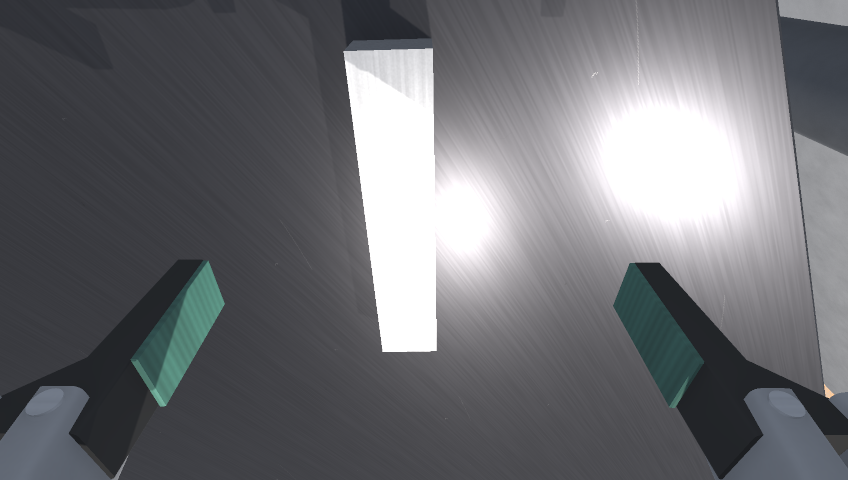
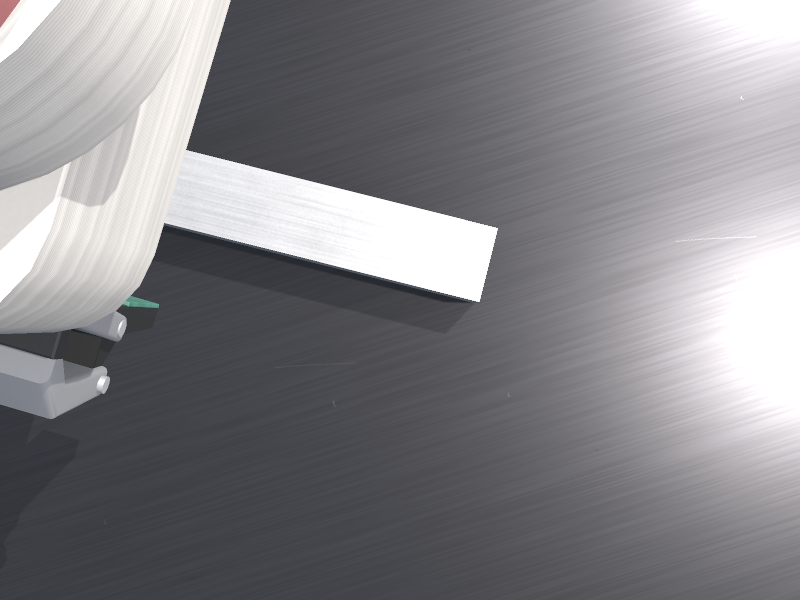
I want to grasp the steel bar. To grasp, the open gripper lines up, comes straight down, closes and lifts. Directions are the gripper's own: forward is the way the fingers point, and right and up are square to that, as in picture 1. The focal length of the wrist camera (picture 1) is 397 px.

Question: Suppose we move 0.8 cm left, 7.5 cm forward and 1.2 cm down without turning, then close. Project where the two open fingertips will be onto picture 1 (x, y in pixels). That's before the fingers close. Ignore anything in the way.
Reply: (281, 185) and (519, 187)

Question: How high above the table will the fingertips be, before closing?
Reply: 1.0 cm

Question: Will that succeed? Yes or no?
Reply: Yes
